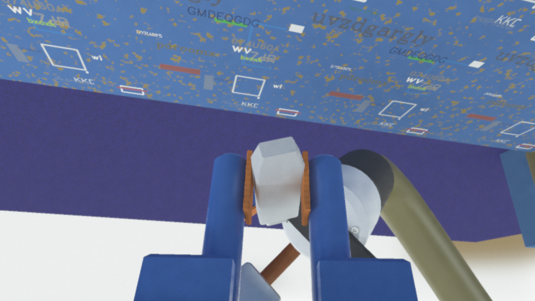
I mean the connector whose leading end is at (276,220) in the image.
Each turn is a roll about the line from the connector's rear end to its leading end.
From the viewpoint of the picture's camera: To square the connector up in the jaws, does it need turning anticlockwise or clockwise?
clockwise

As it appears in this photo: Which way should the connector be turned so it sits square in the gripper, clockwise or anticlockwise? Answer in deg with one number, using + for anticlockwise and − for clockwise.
-15

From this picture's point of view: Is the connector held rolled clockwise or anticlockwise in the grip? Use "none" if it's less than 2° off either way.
anticlockwise

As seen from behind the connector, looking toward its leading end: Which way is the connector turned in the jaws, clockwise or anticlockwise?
anticlockwise
